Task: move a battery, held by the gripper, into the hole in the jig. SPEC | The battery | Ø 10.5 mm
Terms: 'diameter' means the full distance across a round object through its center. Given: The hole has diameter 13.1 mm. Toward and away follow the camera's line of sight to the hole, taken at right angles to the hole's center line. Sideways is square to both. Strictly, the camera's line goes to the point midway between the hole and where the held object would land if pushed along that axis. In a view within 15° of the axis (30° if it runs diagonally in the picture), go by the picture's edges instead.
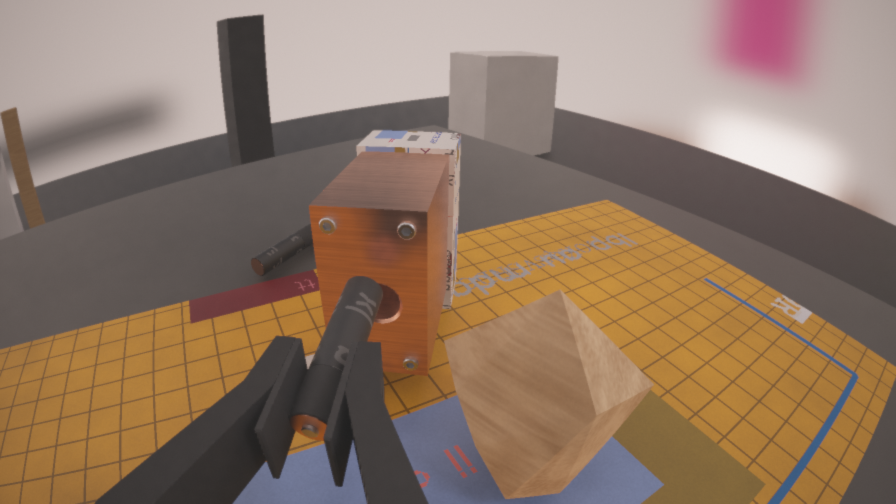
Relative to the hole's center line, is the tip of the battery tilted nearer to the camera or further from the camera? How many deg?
Nearer, 7 degrees
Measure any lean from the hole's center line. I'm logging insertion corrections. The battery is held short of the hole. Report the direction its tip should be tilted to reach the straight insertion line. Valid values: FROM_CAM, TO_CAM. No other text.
FROM_CAM
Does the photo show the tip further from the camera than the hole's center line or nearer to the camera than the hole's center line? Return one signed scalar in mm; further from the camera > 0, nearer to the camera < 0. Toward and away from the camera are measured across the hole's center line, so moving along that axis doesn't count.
-11
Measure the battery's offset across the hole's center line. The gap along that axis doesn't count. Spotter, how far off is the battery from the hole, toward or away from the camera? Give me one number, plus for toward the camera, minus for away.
+11 mm
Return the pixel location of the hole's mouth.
[378, 303]
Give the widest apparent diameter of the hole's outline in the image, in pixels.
44 px
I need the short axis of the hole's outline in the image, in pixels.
34 px
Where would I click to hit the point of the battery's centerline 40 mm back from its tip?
[316, 412]
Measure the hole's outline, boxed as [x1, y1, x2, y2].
[357, 285, 399, 321]
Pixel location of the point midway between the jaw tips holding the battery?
[330, 365]
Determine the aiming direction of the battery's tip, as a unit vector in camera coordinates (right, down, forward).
[0.13, -0.59, 0.80]
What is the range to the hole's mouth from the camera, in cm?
13.9 cm
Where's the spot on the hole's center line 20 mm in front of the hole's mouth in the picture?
[360, 345]
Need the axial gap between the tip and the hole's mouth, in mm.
11 mm
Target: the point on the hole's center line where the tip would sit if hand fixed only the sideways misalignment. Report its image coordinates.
[369, 325]
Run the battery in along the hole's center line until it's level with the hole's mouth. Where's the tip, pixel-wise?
[374, 269]
